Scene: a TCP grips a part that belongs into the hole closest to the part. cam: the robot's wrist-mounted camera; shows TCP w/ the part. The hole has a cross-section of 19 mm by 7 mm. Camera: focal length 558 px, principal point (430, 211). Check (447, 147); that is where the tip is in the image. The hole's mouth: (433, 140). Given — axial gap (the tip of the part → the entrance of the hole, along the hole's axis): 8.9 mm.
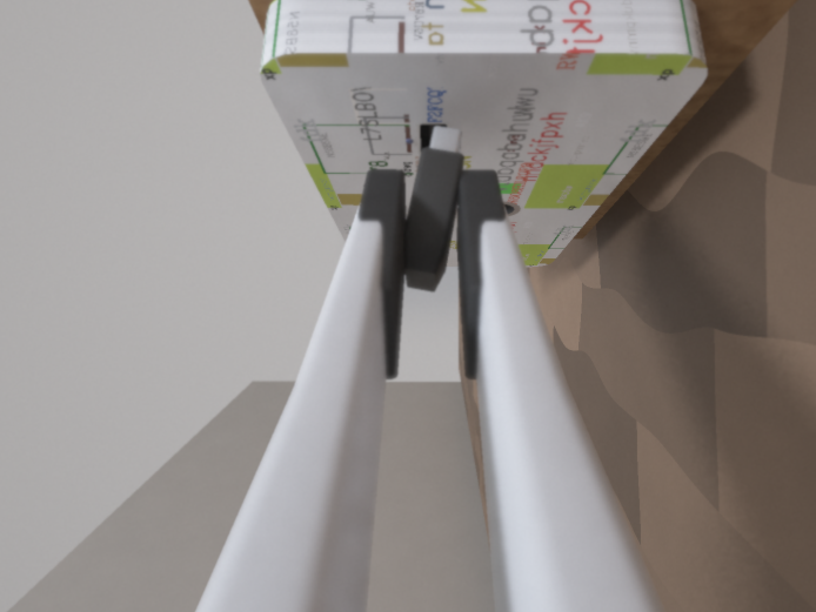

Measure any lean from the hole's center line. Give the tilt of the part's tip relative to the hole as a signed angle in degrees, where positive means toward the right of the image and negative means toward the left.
+10°
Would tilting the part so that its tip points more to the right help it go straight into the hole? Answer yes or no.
no
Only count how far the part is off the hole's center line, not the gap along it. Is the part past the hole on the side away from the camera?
No
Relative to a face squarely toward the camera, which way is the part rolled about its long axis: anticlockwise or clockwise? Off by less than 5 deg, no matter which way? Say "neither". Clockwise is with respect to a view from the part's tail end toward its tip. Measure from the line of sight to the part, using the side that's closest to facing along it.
neither
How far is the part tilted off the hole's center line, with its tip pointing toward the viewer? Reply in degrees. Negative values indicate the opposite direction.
-4
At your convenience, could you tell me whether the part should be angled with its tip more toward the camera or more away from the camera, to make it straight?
Toward
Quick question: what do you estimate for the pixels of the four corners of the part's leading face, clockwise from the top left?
(434, 124), (462, 129), (458, 167), (433, 163)
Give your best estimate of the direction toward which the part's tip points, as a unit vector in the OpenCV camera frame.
[0.18, -0.91, 0.38]
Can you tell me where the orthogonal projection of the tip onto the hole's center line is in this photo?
(433, 171)
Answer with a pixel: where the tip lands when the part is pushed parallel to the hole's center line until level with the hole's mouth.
(446, 114)
